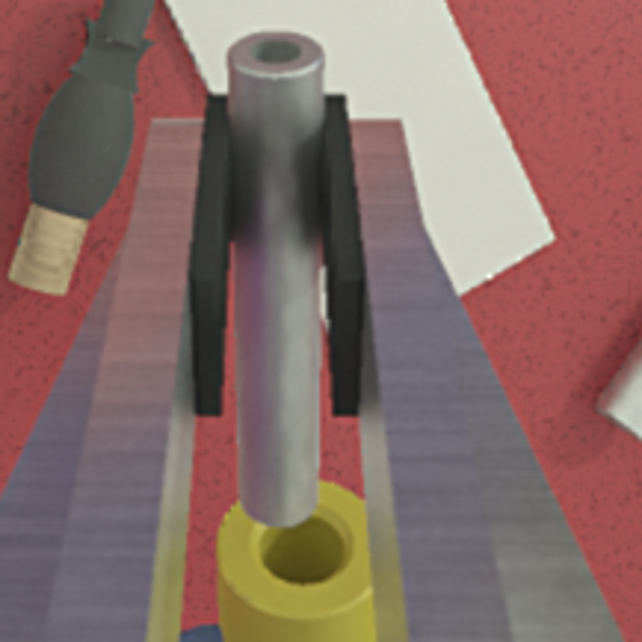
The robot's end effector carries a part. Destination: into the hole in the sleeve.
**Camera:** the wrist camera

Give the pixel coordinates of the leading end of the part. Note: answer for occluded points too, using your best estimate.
(278, 495)
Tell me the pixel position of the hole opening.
(301, 542)
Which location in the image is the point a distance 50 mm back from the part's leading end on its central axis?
(276, 124)
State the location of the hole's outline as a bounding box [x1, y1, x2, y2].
[258, 508, 345, 578]
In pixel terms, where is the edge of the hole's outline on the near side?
(302, 578)
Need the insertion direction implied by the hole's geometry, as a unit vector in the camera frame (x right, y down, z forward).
[0.01, 0.88, 0.47]
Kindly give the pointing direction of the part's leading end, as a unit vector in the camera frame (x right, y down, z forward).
[0.02, 0.88, 0.47]
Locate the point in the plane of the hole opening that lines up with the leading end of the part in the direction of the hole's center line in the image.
(278, 542)
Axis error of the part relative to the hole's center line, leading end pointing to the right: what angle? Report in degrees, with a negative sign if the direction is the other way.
0
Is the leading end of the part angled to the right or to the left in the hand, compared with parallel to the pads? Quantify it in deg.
0°
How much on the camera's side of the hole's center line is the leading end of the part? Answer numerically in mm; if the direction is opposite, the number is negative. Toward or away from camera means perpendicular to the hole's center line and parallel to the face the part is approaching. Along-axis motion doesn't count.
0.1
